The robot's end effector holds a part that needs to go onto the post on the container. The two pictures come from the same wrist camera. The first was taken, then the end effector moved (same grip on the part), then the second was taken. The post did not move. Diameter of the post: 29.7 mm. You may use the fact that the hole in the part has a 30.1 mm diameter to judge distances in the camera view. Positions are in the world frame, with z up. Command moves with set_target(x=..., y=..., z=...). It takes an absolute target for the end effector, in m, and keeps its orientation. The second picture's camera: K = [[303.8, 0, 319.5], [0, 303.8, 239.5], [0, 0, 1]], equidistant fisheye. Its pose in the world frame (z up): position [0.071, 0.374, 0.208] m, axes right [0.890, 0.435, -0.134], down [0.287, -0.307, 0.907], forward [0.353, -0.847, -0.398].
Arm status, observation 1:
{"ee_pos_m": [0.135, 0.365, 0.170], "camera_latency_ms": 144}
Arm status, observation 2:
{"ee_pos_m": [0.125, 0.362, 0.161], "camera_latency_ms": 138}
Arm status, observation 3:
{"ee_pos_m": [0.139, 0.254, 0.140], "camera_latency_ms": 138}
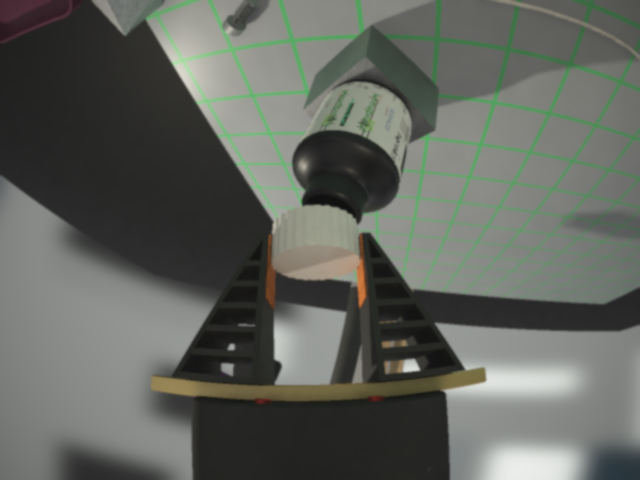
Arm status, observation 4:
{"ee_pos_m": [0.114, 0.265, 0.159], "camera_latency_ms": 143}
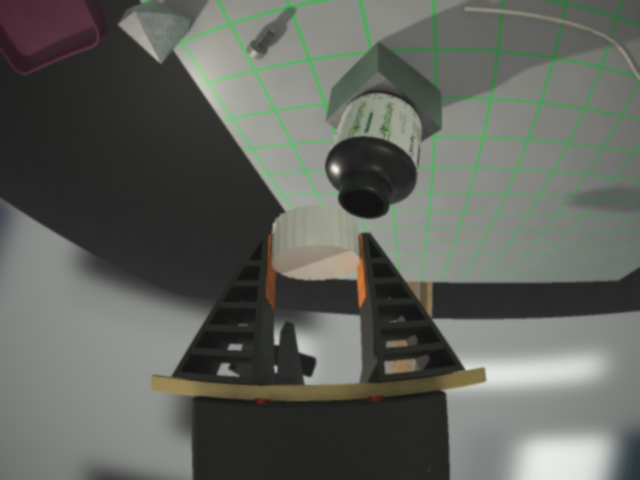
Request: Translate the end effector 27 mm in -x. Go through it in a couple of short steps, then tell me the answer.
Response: Now at [0.114, 0.265, 0.159]
Move by [-0.027, 0.000, 0.000]
x: 0.114 - 0.027 = 0.087
y: 0.265 + 0.000 = 0.265
z: 0.159 + 0.000 = 0.159
Answer: set_target(x=0.087, y=0.265, z=0.159)

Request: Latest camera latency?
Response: 143 ms

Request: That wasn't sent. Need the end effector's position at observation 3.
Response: [0.139, 0.254, 0.140]
